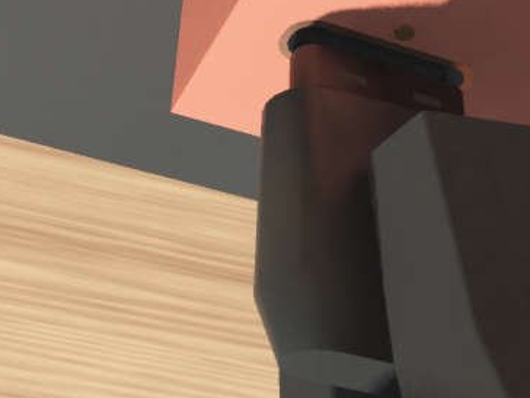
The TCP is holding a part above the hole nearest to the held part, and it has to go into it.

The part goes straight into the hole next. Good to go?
Yes. It's lined up and straight, so guide it straight in.

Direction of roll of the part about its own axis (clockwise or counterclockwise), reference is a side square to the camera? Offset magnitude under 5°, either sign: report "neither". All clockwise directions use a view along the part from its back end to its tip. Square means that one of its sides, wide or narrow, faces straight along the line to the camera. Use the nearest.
clockwise
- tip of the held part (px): (377, 76)
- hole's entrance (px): (376, 62)
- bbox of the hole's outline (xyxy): [287, 26, 463, 96]
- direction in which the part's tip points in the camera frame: [0.10, -0.86, 0.50]
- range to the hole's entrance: 9.9 cm
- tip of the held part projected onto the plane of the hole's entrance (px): (376, 63)
